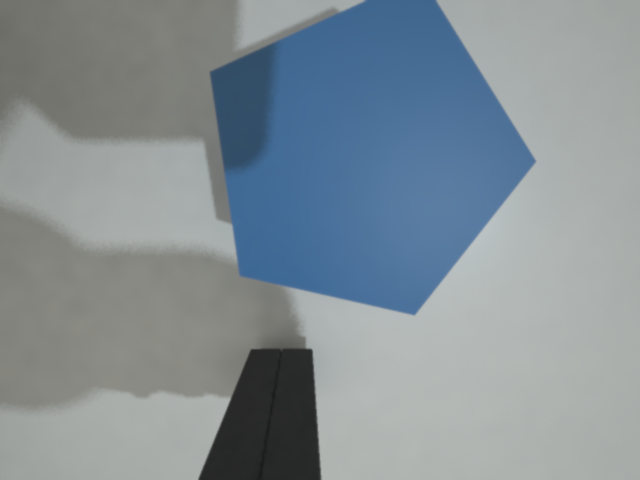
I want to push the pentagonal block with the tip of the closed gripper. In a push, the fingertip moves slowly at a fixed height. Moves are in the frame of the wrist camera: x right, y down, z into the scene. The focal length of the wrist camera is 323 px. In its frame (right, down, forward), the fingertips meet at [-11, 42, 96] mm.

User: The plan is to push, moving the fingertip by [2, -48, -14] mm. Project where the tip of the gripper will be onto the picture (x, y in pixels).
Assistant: [283, 217]

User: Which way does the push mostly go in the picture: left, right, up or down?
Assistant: up

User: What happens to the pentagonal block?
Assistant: It slides, and turns clockwise by about 15° (seen from above).
